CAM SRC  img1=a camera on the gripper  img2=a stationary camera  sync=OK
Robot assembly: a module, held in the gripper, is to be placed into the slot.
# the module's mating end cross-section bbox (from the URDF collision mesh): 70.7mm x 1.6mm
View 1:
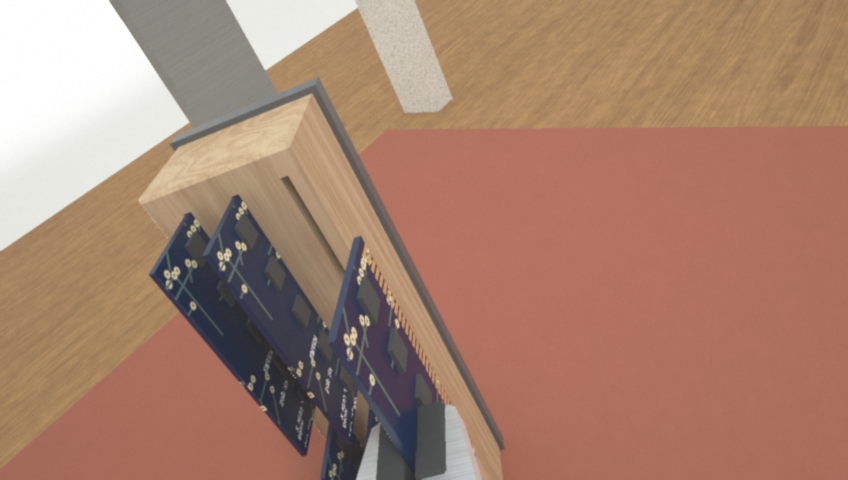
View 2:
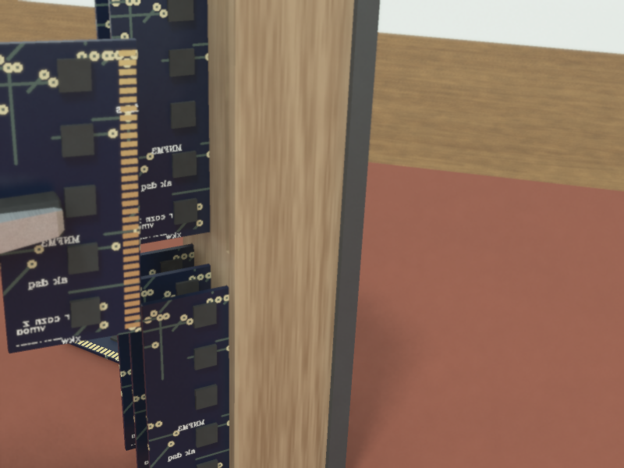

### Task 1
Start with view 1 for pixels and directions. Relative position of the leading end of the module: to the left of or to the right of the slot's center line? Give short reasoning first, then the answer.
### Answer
Leading end at (422, 355), slot at (348, 282)
Gap along the axis ≈ 29.5 mm
Pushed straight in, it lands at (422, 276)
Its miss has a component of 73.5 px right
Scale that way ≈ 3.64 px/mm
Offset = 73.5 / 3.64 = 20.2 mm
Answer: right
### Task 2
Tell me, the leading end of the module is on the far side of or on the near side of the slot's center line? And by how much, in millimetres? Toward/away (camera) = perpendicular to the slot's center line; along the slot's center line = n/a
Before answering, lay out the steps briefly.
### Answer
View 1: leading end at (422, 355), slot at (348, 282)
View 2: leading end at (138, 195), slot at (227, 128)
Let g be the gap along the axis, d the offset away from view 1's camera, and s the offset to the right in view 1
s ≈ 20.2 mm
In view 1 it looks 14.0 mm out along the axis: 0.63 g + 0.77 d - 0.07 s = 14.0
In view 2 it looks 21.7 mm out along the axis: 0.93 g + 0.27 d - 0.24 s = 21.7
Solving: g = 29.8 mm, d = -4.4 mm
Answer: near side, 4.4 mm
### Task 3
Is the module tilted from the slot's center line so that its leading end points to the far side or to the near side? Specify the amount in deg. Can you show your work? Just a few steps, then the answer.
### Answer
Leading end at (422, 355)
30 mm back along its center line: (414, 466)
If it were straight, that would be at (421, 468)
The difference has a component of 1.4 px to the near side
At about 3.17 px/mm, that's 1.4 / 3.17 = 0.4 mm
Its back end leans asin(0.4 / 30) = 1° that way, so its leading end points to the far side
Answer: far side, 1°
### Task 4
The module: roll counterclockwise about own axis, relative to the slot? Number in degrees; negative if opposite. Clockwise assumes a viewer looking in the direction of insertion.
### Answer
0
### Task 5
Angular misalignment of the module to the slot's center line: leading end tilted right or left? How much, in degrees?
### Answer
right, 3°
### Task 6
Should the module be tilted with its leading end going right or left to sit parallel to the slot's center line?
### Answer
left
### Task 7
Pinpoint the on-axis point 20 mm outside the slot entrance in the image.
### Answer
(339, 333)
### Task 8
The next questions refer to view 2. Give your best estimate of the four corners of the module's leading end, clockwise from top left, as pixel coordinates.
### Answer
(135, 44), (137, 46), (141, 325), (139, 322)
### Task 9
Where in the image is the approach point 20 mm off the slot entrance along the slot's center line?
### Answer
(151, 138)
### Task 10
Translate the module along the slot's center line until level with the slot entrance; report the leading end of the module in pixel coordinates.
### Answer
(258, 177)
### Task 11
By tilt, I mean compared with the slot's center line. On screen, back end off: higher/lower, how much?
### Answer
Higher, 3°
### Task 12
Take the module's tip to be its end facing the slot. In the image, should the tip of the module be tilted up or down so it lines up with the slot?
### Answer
up
